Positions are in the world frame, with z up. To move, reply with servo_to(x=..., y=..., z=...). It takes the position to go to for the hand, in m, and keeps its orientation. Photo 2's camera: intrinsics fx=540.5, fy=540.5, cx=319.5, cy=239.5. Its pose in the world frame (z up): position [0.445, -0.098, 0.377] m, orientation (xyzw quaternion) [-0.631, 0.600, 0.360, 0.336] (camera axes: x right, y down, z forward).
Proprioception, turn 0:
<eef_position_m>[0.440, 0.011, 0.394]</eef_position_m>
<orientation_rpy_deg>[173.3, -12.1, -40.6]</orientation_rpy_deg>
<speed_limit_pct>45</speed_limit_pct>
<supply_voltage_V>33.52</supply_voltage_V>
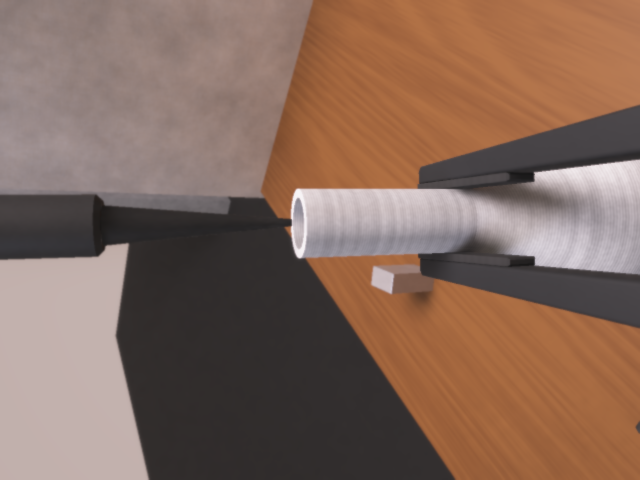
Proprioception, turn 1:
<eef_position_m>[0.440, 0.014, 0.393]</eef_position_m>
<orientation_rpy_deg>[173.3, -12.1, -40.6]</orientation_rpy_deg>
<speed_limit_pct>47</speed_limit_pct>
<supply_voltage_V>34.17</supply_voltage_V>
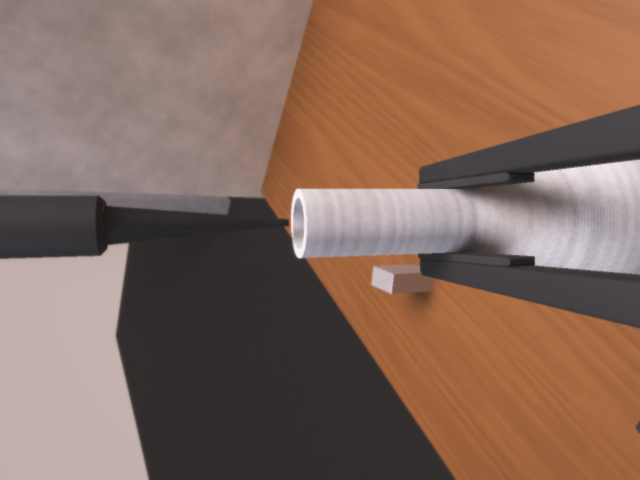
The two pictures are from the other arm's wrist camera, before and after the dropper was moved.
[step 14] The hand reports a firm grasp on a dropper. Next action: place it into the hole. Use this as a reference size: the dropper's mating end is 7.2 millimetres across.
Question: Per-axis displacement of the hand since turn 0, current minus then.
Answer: [0.000, 0.003, -0.001]
